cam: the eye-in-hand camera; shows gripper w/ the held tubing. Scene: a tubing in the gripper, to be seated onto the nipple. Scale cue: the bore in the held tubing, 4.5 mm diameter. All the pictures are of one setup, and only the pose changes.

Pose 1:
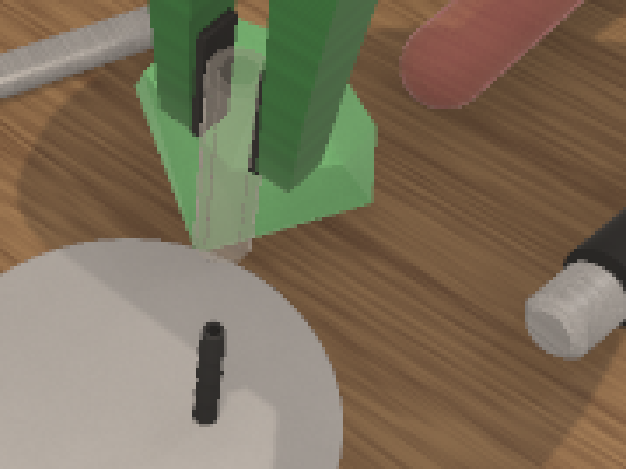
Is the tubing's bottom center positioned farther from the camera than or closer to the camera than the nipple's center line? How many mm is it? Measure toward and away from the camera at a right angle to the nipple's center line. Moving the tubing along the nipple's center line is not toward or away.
0 mm
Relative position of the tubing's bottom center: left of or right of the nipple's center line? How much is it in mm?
0 mm
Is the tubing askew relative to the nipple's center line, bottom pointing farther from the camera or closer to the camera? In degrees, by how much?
0 degrees
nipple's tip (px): (213, 330)
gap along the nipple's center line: 21 mm

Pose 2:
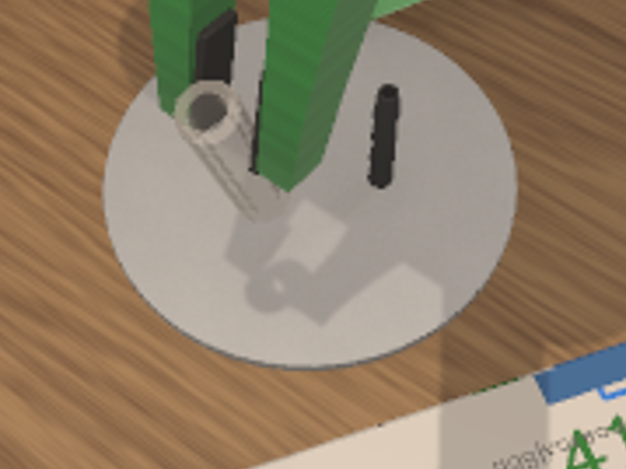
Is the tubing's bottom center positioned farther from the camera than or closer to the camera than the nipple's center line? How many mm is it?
closer, 26 mm
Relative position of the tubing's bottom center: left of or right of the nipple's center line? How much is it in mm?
left, 17 mm
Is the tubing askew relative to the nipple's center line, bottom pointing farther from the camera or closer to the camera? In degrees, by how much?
farther, 13 degrees
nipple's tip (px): (388, 92)
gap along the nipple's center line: 13 mm

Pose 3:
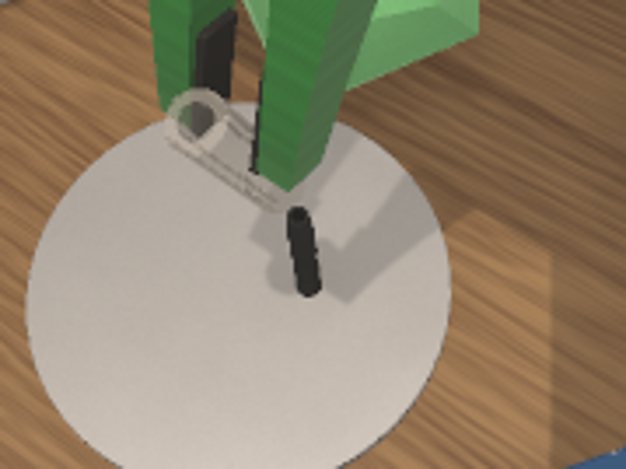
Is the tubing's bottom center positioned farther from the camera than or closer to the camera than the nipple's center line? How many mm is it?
closer, 2 mm
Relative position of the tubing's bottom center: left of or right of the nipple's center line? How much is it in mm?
left, 2 mm
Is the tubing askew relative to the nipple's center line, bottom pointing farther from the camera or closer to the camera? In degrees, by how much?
farther, 12 degrees
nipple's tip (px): (298, 215)
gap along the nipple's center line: 13 mm
